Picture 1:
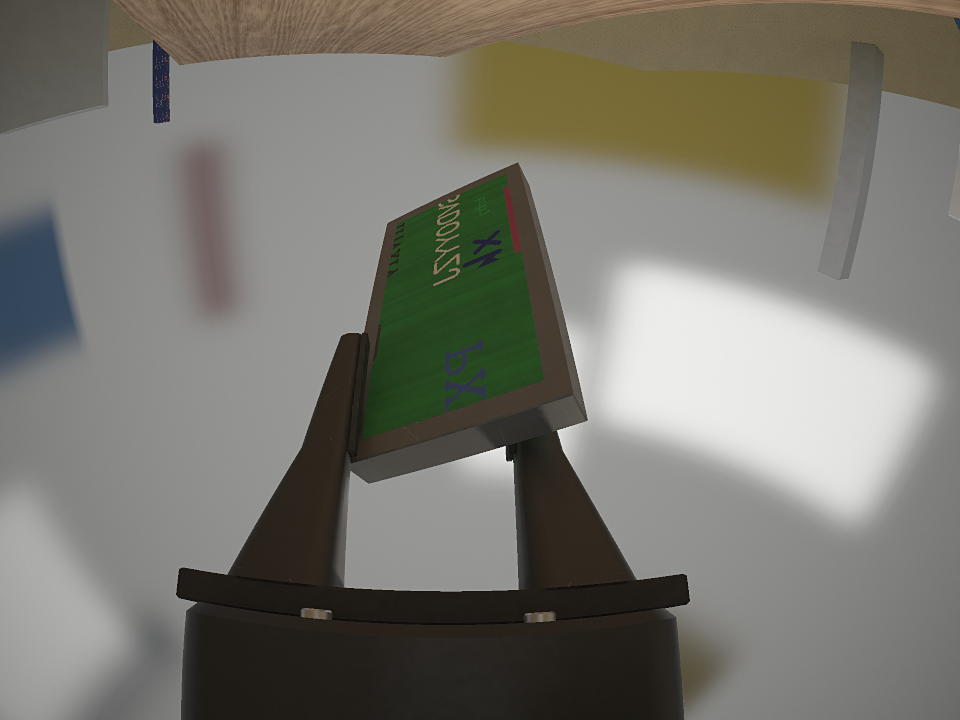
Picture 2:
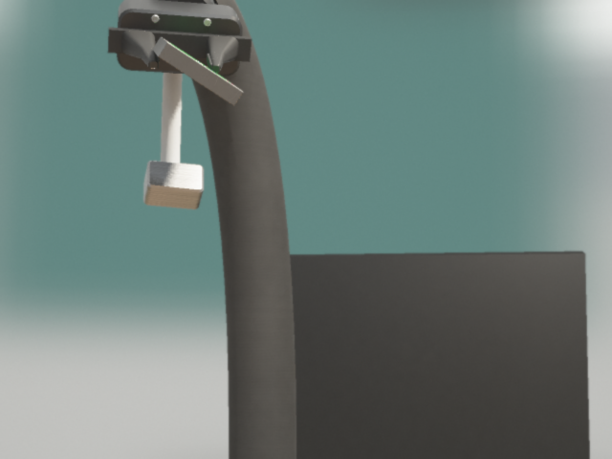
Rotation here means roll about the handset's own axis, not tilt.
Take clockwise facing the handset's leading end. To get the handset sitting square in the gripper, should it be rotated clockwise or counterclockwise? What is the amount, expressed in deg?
30° counterclockwise
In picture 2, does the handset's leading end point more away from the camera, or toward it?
Toward
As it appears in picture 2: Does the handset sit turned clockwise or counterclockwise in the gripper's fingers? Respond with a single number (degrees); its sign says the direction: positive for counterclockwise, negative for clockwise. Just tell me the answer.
-30
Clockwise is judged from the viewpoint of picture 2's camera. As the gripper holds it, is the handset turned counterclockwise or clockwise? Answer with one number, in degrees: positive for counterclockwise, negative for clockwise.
-30
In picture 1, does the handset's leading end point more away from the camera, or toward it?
Away
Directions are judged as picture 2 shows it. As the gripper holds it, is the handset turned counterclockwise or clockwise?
Clockwise
